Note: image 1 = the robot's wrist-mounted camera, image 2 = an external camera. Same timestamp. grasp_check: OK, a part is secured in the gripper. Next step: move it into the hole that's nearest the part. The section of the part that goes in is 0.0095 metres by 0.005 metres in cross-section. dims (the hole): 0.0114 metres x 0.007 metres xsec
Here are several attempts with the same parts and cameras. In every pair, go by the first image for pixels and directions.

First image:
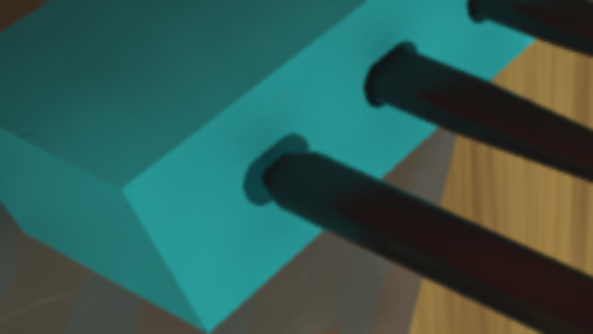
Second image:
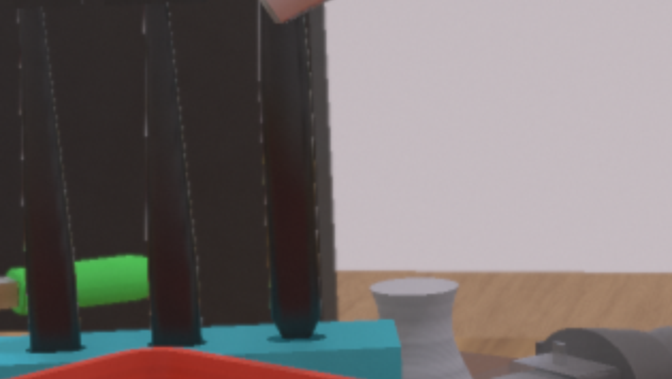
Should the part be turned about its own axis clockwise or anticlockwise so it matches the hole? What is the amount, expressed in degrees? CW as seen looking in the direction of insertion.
0°
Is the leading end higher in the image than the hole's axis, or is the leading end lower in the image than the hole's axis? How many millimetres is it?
0.0 mm
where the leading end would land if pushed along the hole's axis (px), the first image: [277, 169]
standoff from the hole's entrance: 0.1 mm

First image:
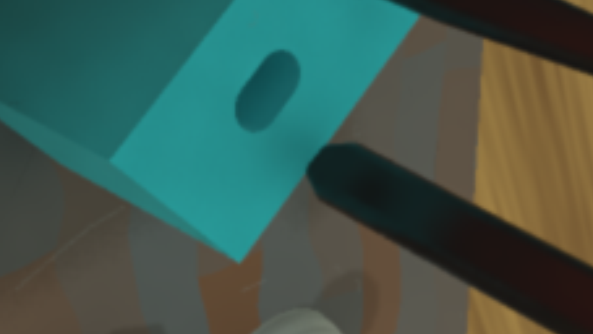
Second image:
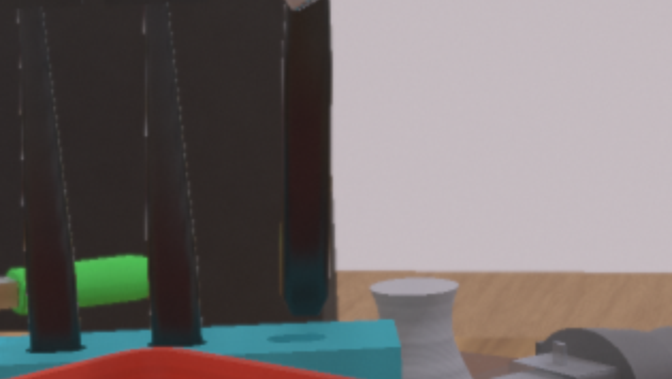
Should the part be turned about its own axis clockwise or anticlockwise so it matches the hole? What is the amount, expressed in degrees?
anticlockwise, 1°
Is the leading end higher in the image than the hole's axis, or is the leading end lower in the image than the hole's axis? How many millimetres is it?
lower, 5.2 mm
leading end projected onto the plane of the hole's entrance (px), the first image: [310, 156]
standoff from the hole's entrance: 2.0 mm

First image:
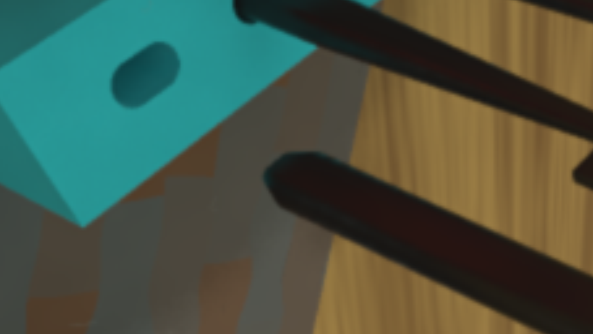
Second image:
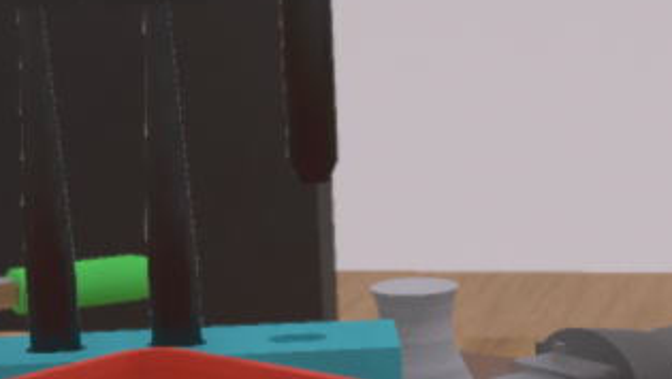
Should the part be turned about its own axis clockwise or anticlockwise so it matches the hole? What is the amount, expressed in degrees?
0°
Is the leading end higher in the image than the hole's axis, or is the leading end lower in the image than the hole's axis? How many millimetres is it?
lower, 3.9 mm
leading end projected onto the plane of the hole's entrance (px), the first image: [121, 95]
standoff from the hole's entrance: 29.6 mm

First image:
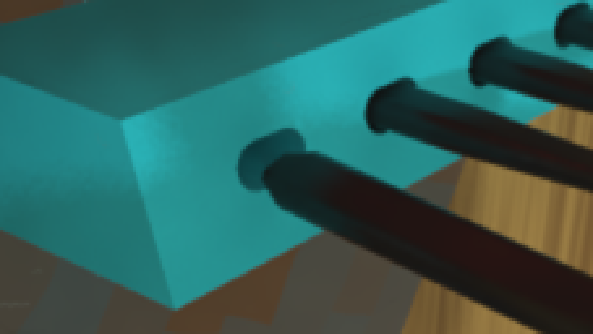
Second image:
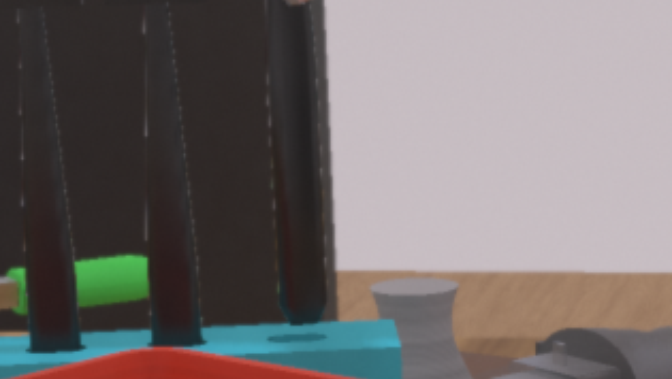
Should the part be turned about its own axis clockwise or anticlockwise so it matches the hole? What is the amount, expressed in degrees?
clockwise, 16°
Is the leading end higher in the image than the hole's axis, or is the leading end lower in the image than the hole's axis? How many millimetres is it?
lower, 1.0 mm
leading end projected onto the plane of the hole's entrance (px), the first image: [263, 164]
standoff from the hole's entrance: 2.6 mm

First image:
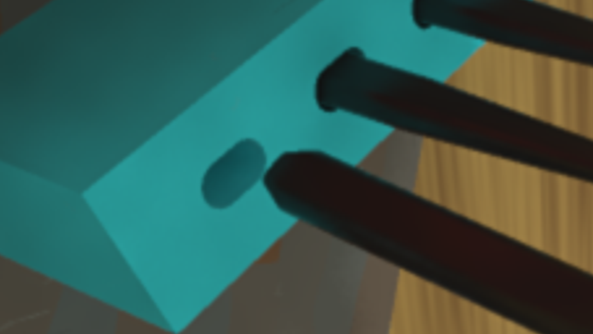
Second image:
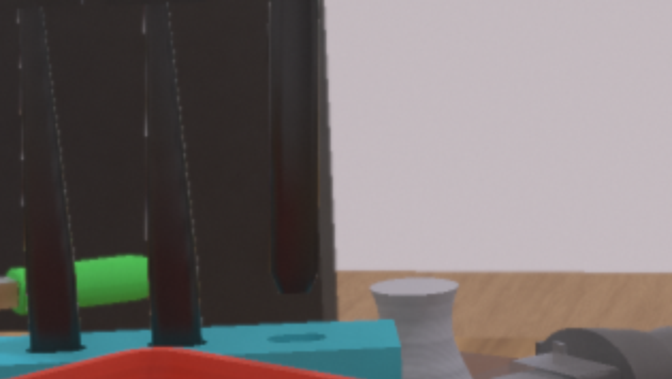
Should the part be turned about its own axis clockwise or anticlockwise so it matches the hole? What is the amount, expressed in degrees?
clockwise, 11°
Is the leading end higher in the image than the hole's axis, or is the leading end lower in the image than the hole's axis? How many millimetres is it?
higher, 2.5 mm
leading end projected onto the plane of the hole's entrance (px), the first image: [223, 149]
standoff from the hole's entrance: 9.6 mm
